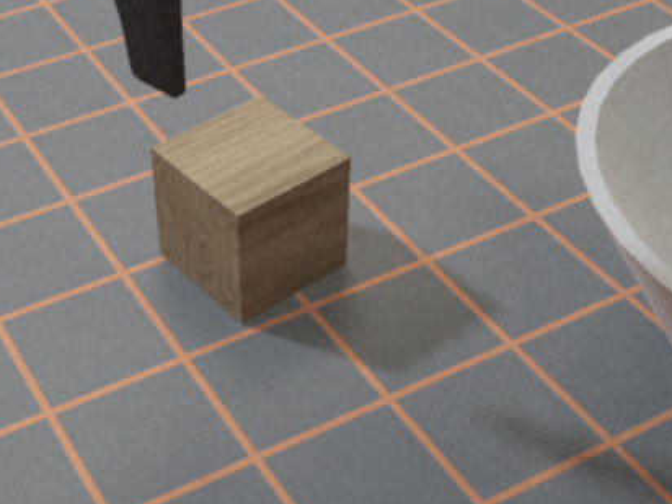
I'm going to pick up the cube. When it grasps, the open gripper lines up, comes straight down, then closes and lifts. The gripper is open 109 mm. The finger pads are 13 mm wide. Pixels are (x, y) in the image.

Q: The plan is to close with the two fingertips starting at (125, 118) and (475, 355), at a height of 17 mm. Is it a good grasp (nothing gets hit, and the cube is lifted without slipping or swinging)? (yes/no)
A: yes
